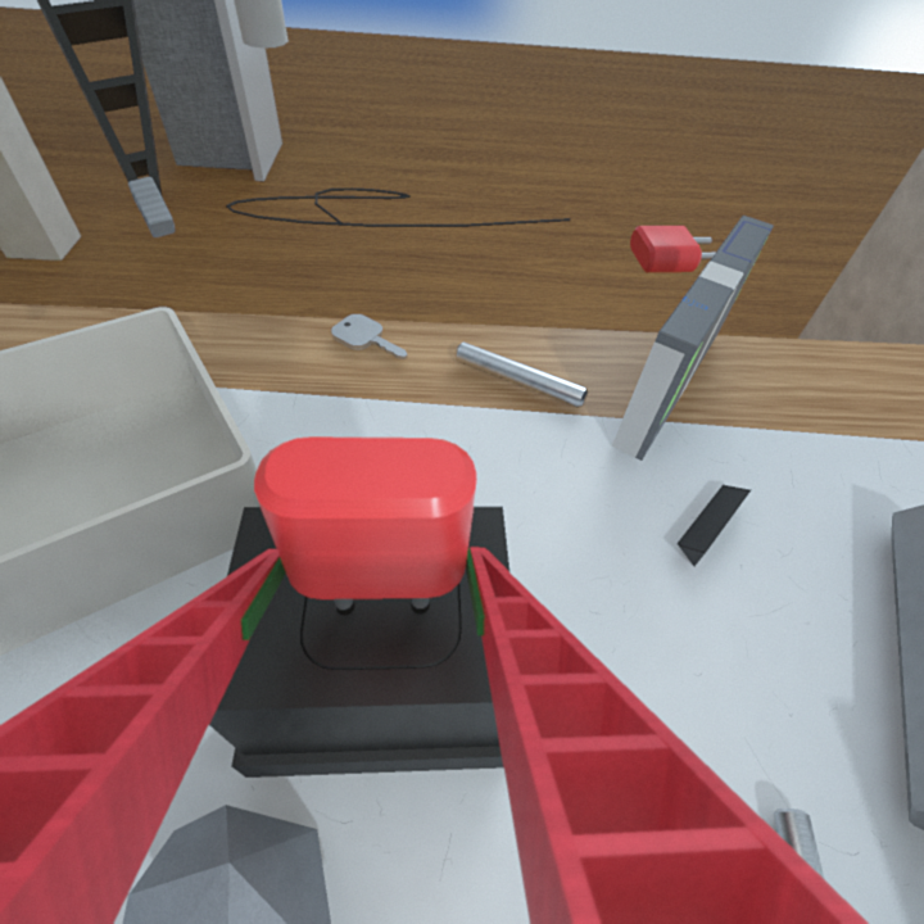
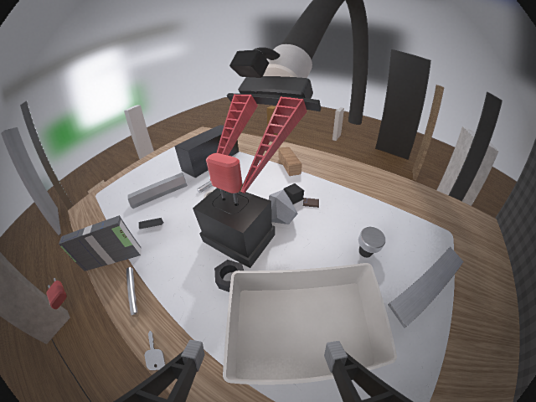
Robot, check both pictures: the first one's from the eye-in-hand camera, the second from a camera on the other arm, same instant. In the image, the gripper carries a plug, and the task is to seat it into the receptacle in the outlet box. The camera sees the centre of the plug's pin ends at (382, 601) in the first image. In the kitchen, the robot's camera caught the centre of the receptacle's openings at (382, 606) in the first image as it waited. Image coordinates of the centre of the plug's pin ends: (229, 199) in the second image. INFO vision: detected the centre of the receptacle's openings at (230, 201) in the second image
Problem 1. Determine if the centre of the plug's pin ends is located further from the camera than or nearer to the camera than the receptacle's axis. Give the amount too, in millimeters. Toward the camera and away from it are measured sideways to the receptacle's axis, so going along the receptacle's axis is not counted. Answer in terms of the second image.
further, 0.2 mm
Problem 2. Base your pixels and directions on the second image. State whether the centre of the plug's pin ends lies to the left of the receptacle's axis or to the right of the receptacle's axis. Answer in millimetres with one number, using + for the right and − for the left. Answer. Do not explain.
+0.1
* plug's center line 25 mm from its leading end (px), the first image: (376, 551)
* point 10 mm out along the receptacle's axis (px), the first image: (380, 588)
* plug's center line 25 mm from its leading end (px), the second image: (226, 182)
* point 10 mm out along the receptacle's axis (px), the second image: (228, 195)
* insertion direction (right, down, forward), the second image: [0.03, 0.76, 0.65]
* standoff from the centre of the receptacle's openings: 3.0 mm
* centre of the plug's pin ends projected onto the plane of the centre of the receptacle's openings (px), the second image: (230, 201)
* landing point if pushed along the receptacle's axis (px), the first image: (383, 606)
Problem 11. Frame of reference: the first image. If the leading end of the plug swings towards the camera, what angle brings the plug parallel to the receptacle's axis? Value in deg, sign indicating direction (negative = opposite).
+0.1
